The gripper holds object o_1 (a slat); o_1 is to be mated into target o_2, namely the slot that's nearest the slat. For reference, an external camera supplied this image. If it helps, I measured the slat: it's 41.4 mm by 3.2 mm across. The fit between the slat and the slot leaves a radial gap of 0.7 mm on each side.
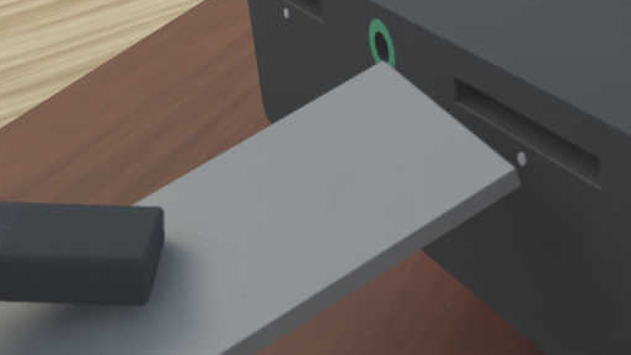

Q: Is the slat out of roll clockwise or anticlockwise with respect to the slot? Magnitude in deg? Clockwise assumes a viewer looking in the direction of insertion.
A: Clockwise, 7 degrees

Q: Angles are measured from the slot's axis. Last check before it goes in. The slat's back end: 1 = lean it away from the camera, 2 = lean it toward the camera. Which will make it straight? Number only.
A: 2

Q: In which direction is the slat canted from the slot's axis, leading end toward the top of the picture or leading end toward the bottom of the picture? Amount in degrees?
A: Up, 14 degrees

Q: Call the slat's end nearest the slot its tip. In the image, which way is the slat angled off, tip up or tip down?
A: Tip up

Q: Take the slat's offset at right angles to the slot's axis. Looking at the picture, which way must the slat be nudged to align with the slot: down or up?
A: Down

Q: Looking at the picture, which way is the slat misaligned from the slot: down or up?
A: Up

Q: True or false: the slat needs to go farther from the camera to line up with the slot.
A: False

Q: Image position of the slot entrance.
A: (520, 127)

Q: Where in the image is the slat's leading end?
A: (447, 117)

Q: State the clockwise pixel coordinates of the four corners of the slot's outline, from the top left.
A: (454, 77), (598, 159), (599, 188), (456, 102)

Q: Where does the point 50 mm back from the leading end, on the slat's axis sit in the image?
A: (155, 293)

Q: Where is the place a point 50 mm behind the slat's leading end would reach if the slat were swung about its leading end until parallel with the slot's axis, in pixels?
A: (126, 211)
